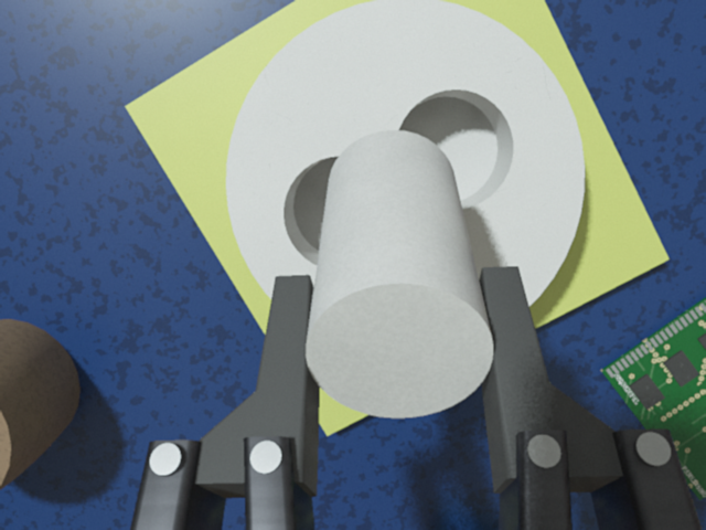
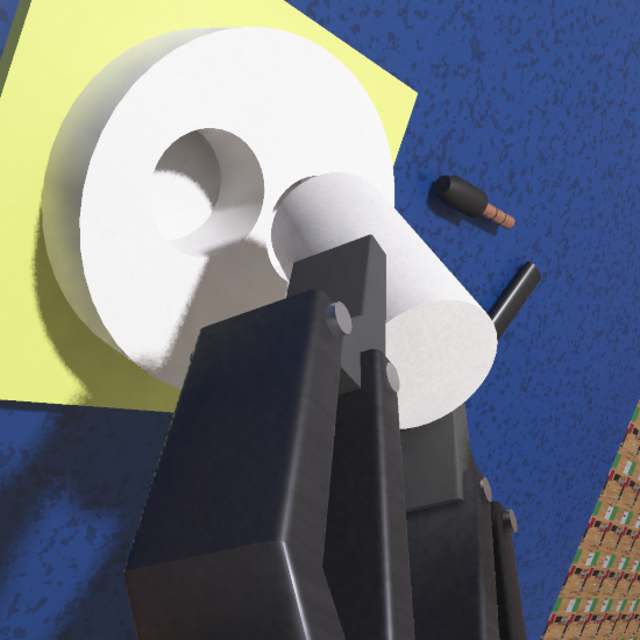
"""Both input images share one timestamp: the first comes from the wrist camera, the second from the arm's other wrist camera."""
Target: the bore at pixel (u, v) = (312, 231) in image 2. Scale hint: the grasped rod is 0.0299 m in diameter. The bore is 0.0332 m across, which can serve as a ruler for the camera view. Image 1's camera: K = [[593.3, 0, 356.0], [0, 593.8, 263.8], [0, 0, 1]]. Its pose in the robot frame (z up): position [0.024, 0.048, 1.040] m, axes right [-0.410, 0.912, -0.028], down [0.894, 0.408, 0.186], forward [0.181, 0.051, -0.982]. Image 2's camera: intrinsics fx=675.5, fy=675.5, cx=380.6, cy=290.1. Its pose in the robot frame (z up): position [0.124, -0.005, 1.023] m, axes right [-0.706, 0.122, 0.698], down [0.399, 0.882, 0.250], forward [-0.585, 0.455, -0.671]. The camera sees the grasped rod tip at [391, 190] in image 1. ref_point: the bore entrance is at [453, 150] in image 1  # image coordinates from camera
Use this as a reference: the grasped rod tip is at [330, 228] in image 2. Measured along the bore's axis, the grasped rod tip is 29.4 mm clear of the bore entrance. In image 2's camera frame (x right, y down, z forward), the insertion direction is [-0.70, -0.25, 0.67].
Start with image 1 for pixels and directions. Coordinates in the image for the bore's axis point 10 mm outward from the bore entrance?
[459, 150]

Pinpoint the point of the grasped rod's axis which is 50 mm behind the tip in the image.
[398, 336]

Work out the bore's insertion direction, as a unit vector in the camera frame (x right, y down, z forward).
[0.03, -0.19, 0.98]

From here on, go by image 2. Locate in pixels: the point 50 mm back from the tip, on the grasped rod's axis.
[415, 352]

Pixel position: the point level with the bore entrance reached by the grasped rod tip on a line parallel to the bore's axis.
[261, 208]

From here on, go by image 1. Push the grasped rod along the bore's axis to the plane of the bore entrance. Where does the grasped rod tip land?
[388, 183]

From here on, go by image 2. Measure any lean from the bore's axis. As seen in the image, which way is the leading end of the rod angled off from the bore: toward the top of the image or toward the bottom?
top

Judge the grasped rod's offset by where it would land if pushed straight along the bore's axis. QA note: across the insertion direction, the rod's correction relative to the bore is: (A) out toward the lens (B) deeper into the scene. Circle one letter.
B

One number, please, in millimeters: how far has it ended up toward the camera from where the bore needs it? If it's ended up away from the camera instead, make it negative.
+20 mm

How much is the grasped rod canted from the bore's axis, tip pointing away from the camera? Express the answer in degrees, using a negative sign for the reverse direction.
14.4

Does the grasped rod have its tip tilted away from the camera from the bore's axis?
yes

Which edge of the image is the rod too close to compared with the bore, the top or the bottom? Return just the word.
top

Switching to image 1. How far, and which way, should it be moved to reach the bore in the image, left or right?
18 mm right

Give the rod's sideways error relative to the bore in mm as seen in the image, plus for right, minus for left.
-18 mm
